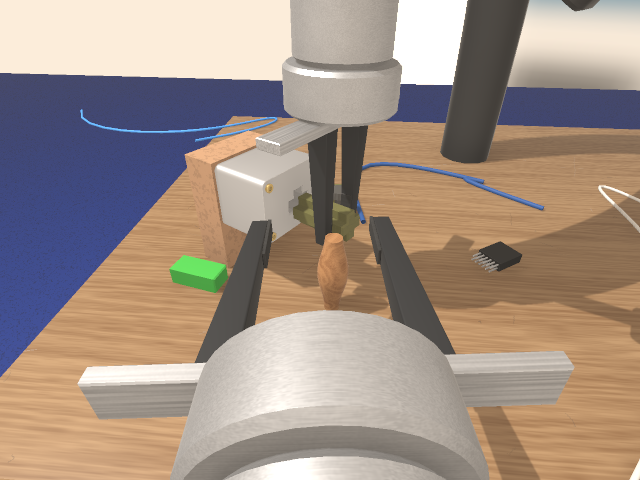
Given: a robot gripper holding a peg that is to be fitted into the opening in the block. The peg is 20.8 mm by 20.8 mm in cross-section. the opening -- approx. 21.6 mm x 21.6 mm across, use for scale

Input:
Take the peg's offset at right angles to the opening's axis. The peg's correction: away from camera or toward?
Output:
Toward the camera.

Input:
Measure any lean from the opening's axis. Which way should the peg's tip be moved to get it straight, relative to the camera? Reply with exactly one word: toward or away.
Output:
toward

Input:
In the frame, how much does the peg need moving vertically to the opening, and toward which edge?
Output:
2.5 mm, toward the top edge

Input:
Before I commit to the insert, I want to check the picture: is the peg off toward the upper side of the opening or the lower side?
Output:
It's off toward the lower side in the picture.

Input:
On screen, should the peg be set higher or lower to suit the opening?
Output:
higher
